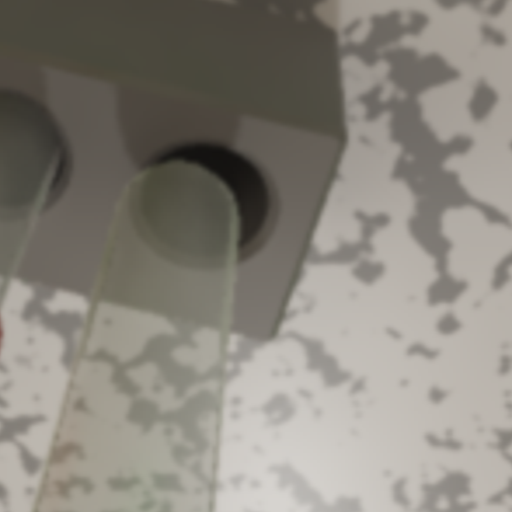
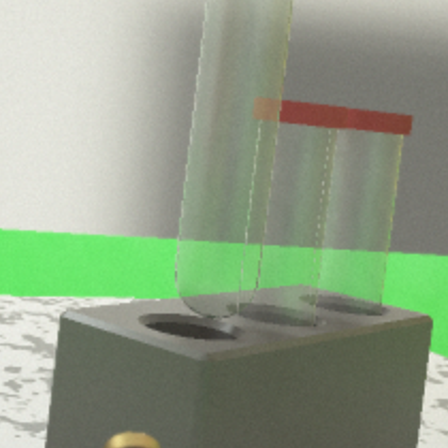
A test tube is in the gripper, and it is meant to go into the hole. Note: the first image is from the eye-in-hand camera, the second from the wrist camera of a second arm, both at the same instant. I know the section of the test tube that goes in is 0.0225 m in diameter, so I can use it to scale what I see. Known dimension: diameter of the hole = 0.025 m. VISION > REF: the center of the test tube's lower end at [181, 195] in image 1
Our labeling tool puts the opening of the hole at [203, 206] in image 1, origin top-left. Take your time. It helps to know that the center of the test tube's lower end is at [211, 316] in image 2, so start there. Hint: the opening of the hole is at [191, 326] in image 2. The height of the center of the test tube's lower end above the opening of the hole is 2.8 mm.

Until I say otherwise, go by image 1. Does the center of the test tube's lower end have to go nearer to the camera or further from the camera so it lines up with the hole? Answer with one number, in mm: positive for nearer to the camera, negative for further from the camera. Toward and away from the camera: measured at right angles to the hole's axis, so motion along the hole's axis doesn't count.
-3.2
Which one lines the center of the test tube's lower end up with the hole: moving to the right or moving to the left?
right
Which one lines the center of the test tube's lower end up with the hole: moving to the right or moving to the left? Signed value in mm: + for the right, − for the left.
4.5
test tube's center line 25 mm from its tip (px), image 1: [168, 265]
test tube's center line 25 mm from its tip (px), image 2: [222, 224]
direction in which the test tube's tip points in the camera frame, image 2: [-0.11, 0.99, 0.04]
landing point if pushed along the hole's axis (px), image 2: [210, 327]
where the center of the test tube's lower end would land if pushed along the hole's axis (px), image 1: [182, 188]
